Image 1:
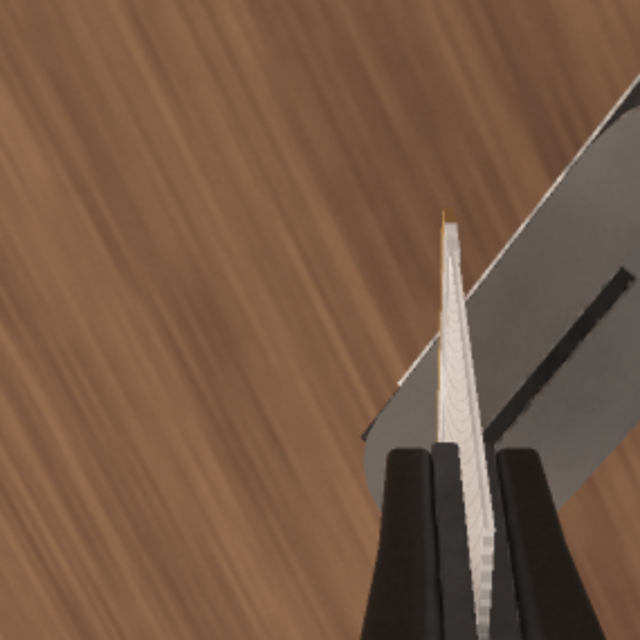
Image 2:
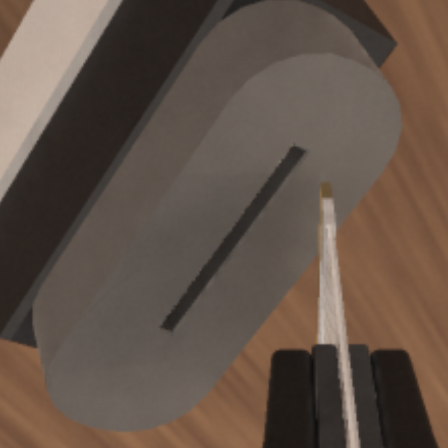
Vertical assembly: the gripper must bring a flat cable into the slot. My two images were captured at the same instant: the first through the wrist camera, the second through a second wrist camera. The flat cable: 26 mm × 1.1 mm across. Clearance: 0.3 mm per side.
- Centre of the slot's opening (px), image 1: [542, 374]
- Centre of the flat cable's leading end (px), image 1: [444, 332]
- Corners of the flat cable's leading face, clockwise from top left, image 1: [442, 207], [454, 207], [446, 444], [435, 444]
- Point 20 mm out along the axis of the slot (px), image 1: [503, 442]
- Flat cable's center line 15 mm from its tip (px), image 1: [452, 412]
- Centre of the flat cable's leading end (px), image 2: [322, 290]
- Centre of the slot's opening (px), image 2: [230, 244]
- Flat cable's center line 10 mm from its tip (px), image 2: [326, 339]
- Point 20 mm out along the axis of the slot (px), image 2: [286, 372]
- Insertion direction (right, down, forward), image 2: [-0.29, -0.65, 0.70]
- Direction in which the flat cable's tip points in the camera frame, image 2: [0.00, -0.51, 0.86]
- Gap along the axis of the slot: 4.7 mm
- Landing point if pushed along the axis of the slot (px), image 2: [308, 263]
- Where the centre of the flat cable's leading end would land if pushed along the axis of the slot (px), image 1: [455, 320]

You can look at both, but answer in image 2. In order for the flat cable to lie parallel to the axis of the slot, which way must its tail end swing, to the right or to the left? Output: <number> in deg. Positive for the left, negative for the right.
-11.4

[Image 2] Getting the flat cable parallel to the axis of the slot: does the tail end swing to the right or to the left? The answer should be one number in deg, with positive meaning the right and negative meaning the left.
11.4

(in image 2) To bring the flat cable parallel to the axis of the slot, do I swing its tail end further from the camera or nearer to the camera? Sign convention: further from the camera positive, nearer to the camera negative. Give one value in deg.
17.1

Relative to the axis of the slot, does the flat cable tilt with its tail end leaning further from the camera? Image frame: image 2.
No

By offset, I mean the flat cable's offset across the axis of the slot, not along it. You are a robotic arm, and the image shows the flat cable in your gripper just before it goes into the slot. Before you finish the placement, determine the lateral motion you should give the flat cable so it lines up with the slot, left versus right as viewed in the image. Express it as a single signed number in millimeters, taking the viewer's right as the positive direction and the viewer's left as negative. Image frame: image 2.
-6.9 mm

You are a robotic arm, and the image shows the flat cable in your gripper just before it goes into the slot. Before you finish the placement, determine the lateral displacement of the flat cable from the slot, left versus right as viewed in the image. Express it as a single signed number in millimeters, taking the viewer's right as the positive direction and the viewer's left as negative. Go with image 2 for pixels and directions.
+6.9 mm

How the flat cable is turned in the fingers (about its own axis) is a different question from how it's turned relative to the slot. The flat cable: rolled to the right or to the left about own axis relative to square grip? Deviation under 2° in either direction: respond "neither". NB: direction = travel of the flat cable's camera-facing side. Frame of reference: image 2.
neither

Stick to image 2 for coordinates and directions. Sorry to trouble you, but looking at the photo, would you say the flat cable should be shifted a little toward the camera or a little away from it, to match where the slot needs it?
toward

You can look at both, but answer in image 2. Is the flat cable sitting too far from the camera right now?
Yes

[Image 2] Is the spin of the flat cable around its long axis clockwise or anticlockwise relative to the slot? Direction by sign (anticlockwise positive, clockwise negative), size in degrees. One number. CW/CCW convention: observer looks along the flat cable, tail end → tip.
33.8

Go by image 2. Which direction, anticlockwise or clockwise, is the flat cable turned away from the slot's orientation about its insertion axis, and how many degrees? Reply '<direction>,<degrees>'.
anticlockwise,33.8
